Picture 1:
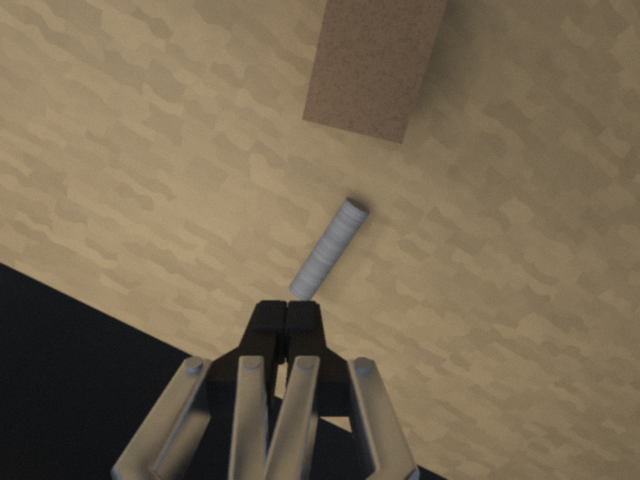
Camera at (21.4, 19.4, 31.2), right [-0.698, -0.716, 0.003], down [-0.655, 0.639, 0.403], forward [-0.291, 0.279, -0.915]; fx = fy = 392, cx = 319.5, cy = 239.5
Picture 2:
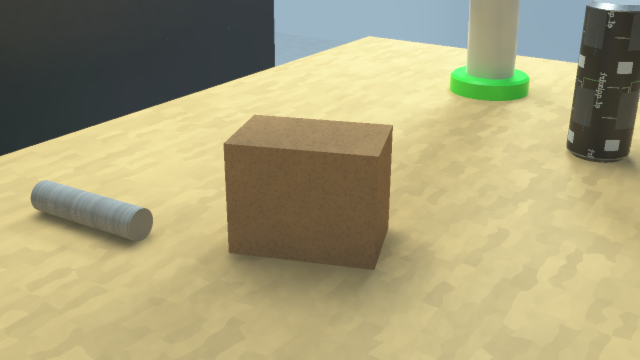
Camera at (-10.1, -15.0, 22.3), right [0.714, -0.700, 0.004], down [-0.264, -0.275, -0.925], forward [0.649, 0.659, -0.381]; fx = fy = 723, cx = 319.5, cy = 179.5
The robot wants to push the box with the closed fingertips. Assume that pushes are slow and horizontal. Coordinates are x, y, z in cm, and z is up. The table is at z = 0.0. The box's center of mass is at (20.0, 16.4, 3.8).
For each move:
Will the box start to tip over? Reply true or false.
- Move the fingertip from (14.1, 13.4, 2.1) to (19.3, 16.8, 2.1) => false
